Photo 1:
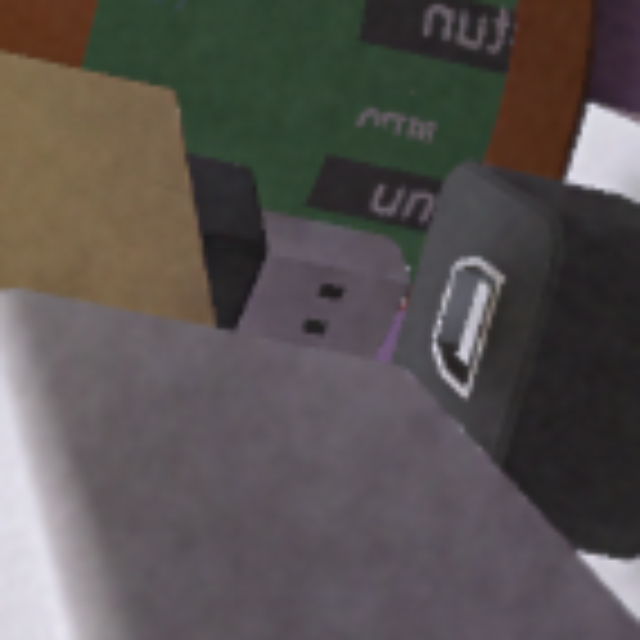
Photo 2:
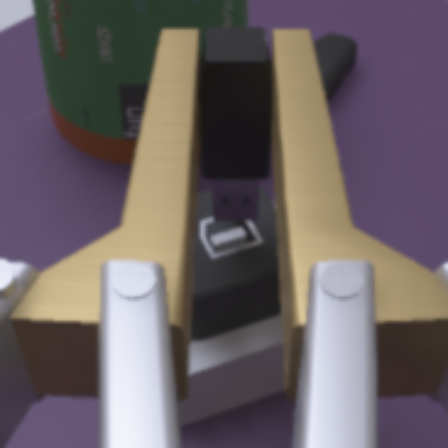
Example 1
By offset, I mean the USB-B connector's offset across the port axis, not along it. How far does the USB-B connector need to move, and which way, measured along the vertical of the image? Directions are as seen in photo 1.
0.8 mm toward the bottom
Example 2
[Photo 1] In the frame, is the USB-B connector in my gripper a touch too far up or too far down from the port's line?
up
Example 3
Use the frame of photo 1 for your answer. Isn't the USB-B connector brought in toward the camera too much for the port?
Yes
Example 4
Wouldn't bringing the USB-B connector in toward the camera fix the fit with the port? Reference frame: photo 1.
No
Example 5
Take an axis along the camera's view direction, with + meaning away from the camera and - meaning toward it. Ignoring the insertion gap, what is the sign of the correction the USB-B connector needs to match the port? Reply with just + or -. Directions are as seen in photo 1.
+
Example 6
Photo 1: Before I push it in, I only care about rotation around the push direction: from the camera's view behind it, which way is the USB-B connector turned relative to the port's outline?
Clockwise
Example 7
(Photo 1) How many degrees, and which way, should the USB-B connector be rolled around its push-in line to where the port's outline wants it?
23° counterclockwise.
